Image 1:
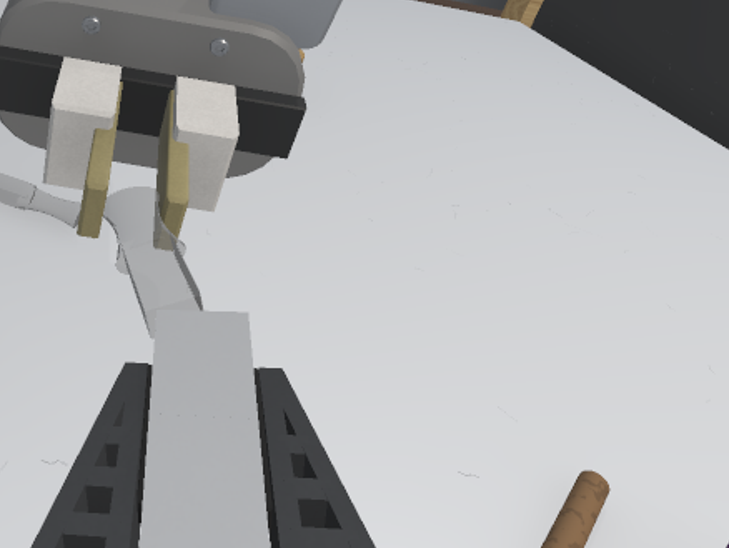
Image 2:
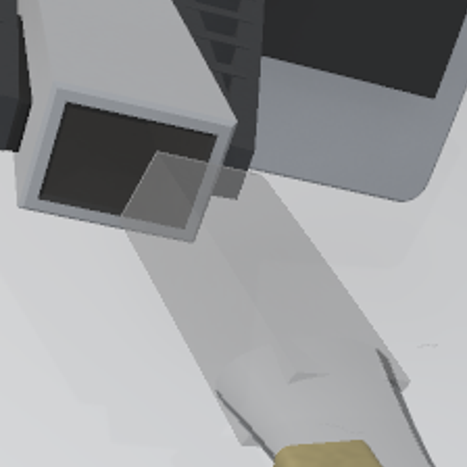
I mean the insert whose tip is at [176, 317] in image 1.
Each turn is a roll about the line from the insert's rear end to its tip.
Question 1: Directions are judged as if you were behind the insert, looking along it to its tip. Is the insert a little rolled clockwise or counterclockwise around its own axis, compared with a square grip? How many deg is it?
22° clockwise
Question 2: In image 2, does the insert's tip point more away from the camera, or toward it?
Away
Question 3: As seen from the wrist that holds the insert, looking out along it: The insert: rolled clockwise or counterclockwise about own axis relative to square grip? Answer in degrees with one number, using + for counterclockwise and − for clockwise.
-22
